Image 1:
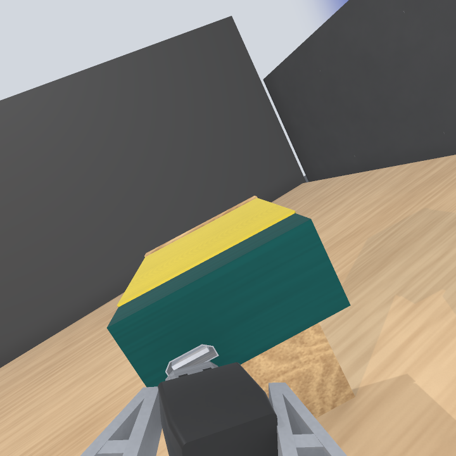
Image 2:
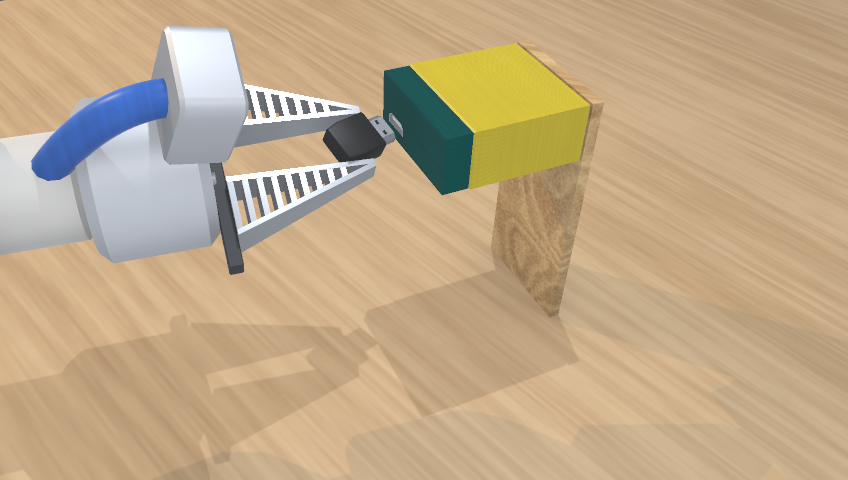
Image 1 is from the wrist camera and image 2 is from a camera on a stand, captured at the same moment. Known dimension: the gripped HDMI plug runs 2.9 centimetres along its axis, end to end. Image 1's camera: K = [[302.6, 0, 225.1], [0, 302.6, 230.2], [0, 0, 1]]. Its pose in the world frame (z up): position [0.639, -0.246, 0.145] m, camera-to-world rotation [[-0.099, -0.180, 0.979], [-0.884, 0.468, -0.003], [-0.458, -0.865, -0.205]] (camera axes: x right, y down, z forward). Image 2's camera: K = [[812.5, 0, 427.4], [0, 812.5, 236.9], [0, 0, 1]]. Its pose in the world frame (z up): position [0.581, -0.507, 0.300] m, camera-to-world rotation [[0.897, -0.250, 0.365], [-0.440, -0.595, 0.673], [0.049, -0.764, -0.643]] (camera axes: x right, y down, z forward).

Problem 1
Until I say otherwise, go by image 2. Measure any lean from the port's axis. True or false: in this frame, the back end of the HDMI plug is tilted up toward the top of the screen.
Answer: False
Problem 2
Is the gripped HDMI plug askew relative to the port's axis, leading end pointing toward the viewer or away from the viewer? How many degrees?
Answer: Away, 14 degrees
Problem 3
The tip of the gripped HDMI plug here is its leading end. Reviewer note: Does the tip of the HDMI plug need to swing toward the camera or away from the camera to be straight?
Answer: The tip needs to swing 14° toward the camera.
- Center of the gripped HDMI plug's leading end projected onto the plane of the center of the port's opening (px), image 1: (192, 362)
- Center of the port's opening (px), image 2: (395, 123)
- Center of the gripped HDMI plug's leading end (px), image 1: (192, 373)
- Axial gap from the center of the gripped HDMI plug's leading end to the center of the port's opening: 4.7 mm
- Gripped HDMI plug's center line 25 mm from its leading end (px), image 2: (343, 146)
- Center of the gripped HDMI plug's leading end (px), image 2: (386, 127)
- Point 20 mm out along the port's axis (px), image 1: (189, 417)
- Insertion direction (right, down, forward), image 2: [0.89, -0.25, 0.37]
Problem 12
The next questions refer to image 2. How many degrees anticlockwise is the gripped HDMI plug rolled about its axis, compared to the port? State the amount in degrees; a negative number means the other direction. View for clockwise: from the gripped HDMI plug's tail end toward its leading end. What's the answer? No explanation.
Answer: -25
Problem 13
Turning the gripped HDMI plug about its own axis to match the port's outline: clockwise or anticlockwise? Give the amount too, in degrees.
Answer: Anticlockwise, 25 degrees
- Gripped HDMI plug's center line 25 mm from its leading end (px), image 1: (225, 436)
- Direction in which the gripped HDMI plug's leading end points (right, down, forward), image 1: [-0.35, -0.02, 0.94]
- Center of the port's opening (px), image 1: (190, 360)
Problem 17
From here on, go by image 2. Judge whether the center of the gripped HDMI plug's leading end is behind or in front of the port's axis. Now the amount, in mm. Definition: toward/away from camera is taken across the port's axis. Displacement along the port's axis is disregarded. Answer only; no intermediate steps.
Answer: Behind, 0.4 mm
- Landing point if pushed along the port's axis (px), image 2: (396, 125)
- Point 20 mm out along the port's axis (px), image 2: (355, 132)
